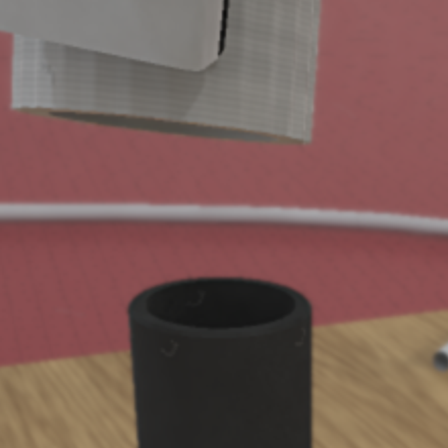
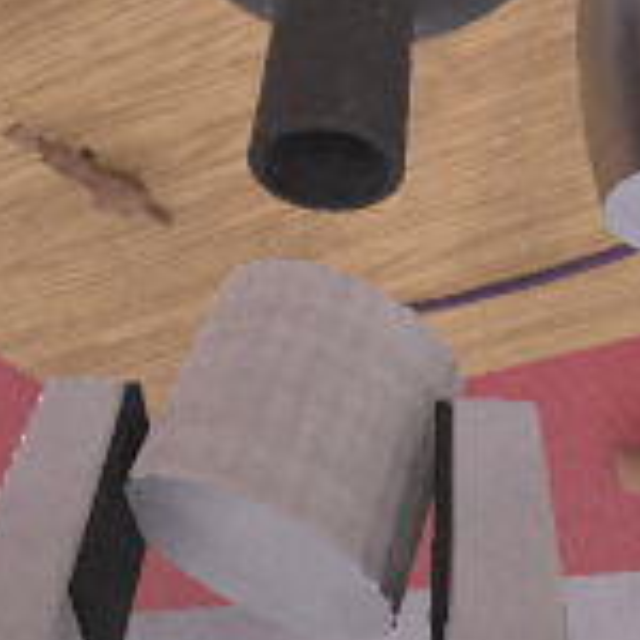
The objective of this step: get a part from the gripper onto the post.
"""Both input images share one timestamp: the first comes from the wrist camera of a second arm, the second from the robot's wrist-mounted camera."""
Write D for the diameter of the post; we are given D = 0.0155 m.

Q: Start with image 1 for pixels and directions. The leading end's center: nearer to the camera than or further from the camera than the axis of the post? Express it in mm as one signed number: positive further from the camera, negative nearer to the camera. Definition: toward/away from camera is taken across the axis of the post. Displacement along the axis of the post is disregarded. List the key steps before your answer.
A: Image 1: leading end at (165, 127), post at (220, 303)
Image 2: leading end at (338, 341), post at (325, 169)
Let g be the gap along the axis, d the offset away from image 1's camera, and s the offset to the right in image 1
s ≈ -3.8 mm
In image 1 it looks 13.5 mm out along the axis: 0.95 g + 0.32 d + 0.01 s = 13.5
In image 2 it looks 3.0 mm across the axis (right is positive): -0.93 d - 0.37 s = 3.0
Solving: g = 14.8 mm, d = -1.7 mm
So: -1.7

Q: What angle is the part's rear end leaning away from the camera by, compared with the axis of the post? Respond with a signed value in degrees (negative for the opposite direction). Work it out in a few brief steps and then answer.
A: If it were straight, the part would be seen about 78° from end-on
It's seen about 93° from end-on
Its rear end leans 93 - 78 = 15° further from the camera, so its leading end points nearer to the camera
So: 15

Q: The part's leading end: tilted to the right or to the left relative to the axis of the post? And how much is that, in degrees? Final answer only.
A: 6° left

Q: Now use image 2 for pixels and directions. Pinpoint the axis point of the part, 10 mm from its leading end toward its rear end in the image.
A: (293, 457)

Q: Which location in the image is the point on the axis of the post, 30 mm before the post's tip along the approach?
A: (281, 521)

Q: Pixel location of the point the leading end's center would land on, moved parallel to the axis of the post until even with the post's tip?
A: (354, 189)

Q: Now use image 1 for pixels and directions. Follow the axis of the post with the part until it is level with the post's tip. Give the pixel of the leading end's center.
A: (175, 310)

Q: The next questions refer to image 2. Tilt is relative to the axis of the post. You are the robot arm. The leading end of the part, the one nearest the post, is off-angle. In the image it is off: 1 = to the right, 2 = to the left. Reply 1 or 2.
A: 1

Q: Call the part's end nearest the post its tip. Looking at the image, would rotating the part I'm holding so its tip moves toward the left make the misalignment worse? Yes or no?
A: No

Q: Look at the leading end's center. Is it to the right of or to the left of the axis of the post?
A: Right

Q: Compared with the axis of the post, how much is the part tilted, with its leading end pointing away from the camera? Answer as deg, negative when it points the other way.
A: 0
